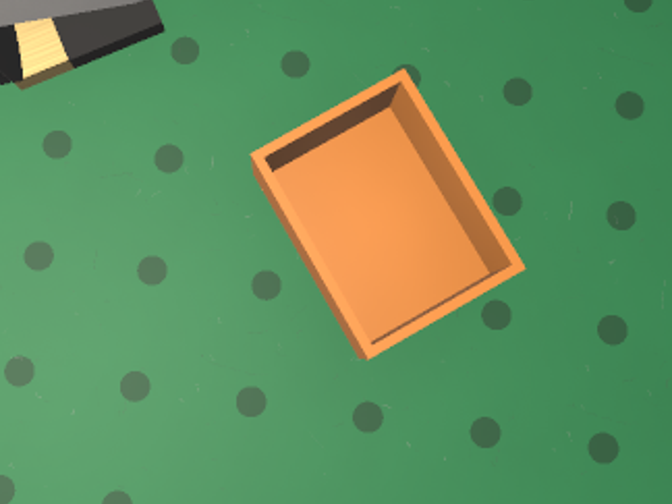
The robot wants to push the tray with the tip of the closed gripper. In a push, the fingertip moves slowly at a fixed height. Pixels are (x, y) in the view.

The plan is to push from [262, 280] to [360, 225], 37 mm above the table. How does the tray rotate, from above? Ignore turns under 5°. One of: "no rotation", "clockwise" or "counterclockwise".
no rotation
